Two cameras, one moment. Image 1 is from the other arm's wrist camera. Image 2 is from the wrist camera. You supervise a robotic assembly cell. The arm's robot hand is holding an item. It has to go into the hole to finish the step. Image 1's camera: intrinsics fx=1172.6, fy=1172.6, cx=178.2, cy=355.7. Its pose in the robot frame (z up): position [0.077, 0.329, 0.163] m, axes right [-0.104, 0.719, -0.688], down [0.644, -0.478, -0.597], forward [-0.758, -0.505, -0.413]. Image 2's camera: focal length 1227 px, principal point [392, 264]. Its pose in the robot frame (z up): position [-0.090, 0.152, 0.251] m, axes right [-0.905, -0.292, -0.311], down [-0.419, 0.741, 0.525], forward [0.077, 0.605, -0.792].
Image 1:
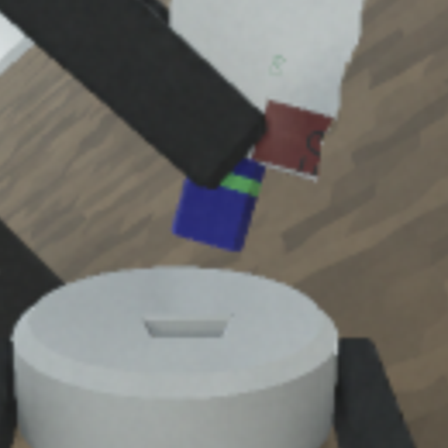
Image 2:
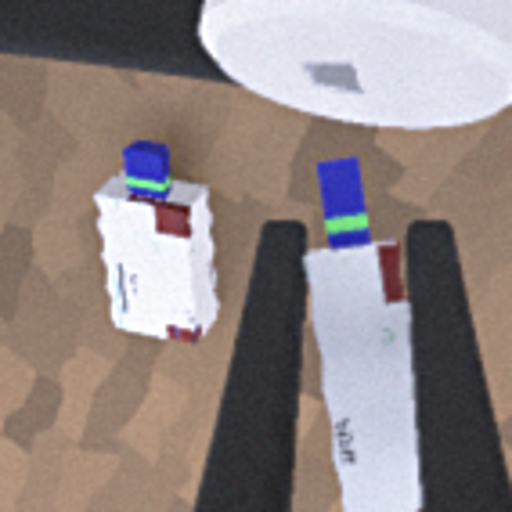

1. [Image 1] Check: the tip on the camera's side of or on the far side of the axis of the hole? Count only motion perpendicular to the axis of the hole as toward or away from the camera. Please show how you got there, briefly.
Image 1: tip at [204, 243], hole at [187, 326]
Image 2: tip at [337, 161], hole at [332, 78]
Let g be the gap along the axis, d the offset away from image 1's camera, and s the offset to the right in image 1
s ≈ 2.3 mm
In image 1 it looks 12.0 mm out along the axis: 0.93 g + 0.37 d = 12.0
In image 2 it looks 2.7 mm across the axis (right is positive): 0.98 d + 0.19 s = 2.7
Solving: g = 12.0 mm, d = 2.3 mm
Final answer: Far side
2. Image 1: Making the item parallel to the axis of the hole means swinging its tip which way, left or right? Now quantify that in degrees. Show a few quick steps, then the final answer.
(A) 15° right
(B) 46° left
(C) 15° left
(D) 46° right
Tip at [204, 243]
30 mm back along its center line: [262, 37]
If it were straight, that would be at [206, 28]
The difference has a component of 58.0 px right
At about 7.28 px/mm, that's 58.0 / 7.28 = 8.0 mm
Its back end leans asin(8.0 / 30) = 15° that way, so its tip points left
Final answer: A
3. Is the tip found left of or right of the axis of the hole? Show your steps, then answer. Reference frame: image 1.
Tip at [204, 243], hole at [187, 326]
Gap along the axis ≈ 12.0 mm
Pushed straight in, it lands at [203, 320]
Its miss has a component of 15.9 px right
Scale that way ≈ 6.79 px/mm
Offset = 15.9 / 6.79 = 2.3 mm
Final answer: Right
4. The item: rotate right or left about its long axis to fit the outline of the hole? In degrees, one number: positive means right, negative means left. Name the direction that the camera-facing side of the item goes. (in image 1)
8
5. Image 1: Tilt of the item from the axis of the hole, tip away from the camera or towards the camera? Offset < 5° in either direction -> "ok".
Towards
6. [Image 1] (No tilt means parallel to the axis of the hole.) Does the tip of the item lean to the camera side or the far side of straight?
It leans to the camera side, by 16°.
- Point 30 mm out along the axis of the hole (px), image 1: [188, 122]
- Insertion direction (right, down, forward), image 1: [0.00, 0.92, 0.40]
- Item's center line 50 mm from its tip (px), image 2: [387, 489]
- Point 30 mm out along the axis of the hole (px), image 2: [300, 272]
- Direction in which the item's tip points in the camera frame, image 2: [-0.15, -0.99, -0.04]
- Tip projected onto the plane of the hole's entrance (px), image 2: [349, 85]
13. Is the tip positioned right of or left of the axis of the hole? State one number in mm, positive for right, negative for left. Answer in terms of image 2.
2.6
